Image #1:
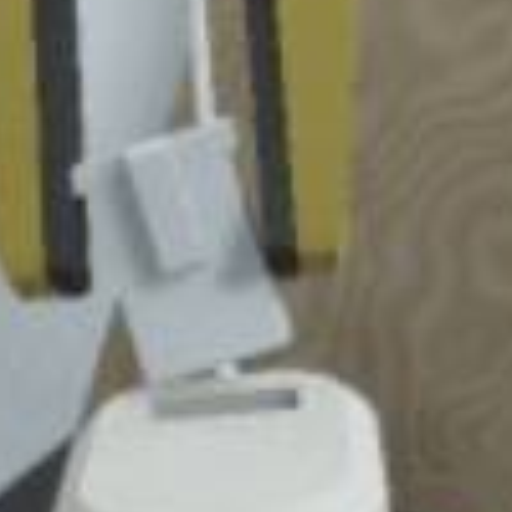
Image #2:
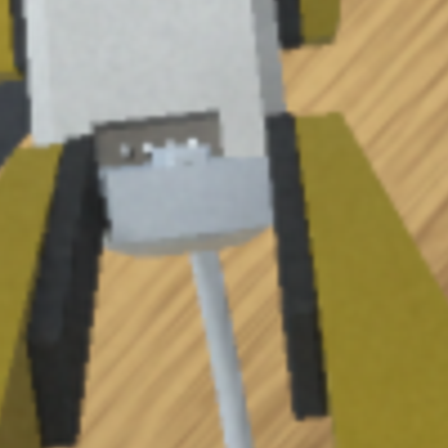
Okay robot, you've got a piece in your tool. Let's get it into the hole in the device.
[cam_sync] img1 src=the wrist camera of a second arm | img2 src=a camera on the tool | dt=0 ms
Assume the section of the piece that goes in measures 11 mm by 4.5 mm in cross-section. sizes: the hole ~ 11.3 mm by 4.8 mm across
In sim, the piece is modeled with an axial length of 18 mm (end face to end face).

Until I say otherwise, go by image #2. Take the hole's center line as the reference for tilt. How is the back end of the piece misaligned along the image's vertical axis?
Tilted down

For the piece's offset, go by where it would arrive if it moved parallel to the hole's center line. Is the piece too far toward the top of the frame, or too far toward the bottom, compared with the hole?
Too far toward the bottom

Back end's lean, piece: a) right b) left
a

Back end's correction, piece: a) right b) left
b
